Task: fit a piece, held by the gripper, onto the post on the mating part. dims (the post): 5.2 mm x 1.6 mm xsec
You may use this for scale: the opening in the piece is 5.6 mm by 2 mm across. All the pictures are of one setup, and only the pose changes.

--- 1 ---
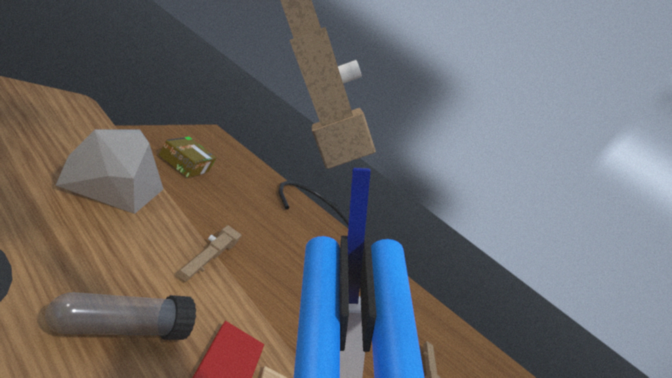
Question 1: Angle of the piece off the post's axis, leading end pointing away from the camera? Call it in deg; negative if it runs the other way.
-1.7

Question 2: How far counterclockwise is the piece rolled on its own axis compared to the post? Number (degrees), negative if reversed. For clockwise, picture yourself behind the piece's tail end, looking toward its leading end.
3.0

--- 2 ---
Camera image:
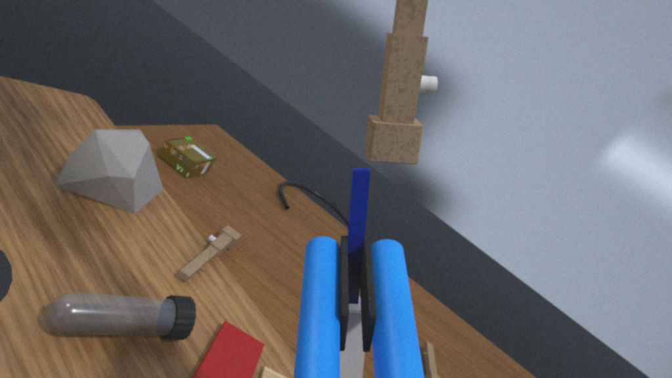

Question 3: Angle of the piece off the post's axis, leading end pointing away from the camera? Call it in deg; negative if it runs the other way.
-1.6

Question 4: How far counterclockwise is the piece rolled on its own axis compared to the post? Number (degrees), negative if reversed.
3.1

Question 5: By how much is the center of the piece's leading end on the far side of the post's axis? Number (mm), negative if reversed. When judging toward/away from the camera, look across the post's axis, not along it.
7.0

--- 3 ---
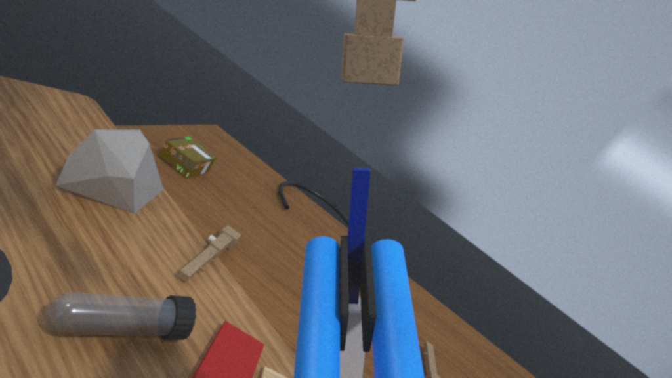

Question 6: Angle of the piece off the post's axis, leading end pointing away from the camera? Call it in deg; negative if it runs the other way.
0.0

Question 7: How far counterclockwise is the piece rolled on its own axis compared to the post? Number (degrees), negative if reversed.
0.0

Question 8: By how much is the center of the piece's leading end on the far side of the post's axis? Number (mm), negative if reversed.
0.0

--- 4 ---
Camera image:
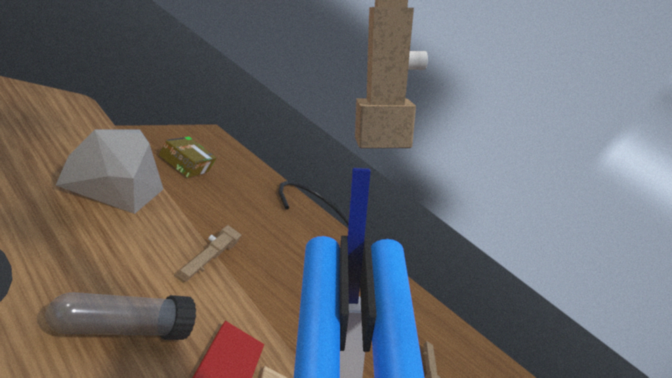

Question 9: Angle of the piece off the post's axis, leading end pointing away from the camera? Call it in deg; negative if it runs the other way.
-0.1

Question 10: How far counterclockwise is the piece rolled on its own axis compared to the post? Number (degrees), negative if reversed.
3.5

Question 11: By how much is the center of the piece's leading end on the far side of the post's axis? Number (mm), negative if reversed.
-0.5

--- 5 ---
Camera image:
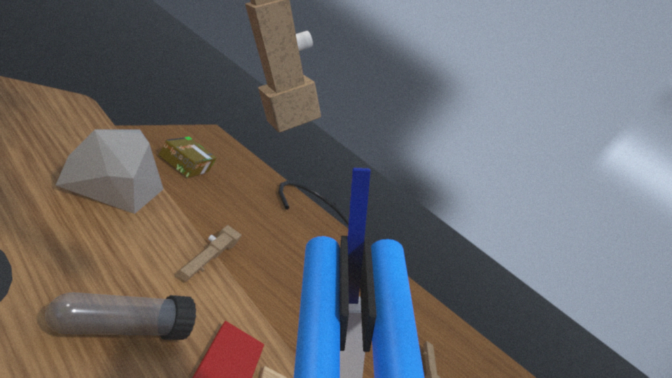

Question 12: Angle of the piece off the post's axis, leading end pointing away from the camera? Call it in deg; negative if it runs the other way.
12.7

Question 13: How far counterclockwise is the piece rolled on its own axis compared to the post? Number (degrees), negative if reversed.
26.5

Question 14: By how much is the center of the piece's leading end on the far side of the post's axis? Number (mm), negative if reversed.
15.7

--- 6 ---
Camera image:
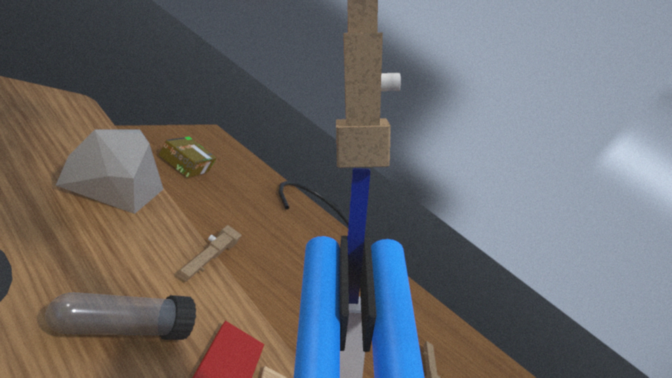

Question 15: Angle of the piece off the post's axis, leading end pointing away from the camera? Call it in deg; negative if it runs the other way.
-1.7

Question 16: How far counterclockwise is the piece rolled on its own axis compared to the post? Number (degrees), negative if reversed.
-0.1

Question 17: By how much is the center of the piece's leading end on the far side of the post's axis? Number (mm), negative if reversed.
0.0

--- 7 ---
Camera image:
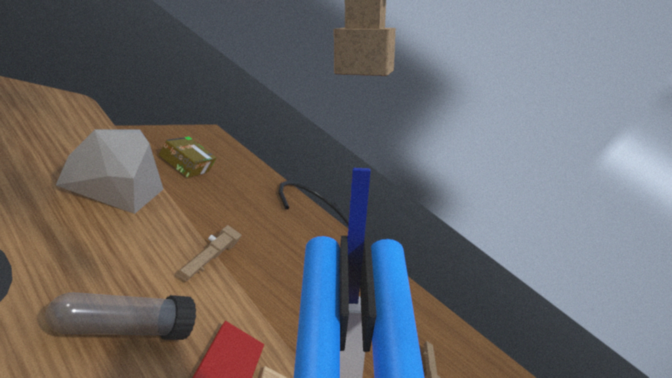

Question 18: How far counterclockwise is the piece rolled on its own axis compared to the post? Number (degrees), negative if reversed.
-16.3

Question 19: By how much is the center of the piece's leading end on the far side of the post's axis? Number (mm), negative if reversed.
3.9

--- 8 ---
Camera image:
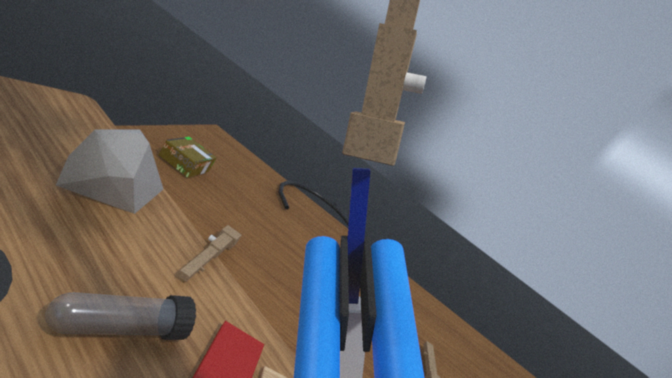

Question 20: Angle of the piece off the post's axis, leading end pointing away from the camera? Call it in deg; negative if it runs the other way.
-8.9

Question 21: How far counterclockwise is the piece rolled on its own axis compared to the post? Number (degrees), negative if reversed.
-12.0

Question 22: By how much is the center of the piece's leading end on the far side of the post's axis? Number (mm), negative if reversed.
-1.4
